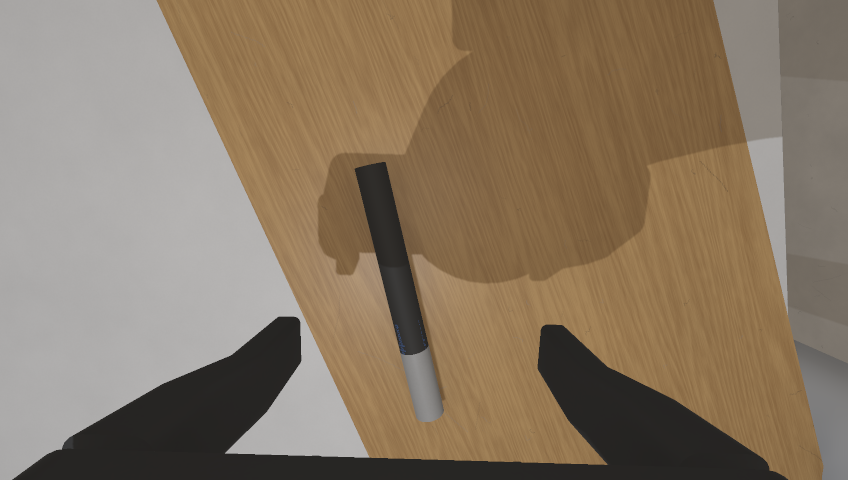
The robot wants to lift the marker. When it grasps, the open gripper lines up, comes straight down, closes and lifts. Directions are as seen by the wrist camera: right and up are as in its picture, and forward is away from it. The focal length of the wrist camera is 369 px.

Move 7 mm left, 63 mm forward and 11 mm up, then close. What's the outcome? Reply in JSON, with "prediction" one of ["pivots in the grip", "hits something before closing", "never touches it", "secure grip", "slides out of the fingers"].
{"prediction": "secure grip"}

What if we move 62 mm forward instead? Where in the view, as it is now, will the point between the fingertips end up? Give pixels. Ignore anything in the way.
(420, 312)

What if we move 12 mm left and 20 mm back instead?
(380, 363)

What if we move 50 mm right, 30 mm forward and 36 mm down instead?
(532, 407)

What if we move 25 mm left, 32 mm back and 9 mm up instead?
(327, 344)

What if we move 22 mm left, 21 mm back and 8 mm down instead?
(348, 390)

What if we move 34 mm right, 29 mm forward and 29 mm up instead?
(497, 261)

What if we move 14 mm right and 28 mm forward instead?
(452, 327)
